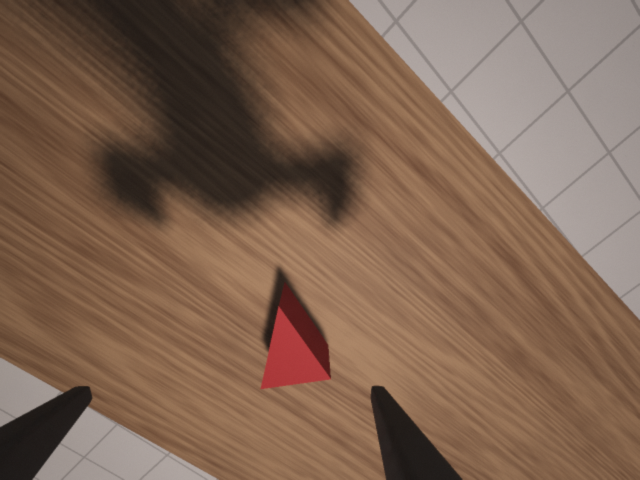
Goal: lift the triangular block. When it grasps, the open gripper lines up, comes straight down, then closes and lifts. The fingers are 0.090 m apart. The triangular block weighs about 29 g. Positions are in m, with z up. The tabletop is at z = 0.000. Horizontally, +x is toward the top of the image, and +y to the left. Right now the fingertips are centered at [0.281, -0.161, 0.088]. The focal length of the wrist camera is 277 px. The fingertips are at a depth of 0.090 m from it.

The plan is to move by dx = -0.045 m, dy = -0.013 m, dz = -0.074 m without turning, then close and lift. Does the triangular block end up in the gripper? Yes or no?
Yes

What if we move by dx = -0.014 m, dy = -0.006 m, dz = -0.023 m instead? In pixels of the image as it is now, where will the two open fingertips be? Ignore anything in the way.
[155, 373] and [371, 373]

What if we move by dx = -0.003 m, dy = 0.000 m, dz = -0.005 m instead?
[103, 389] and [367, 389]
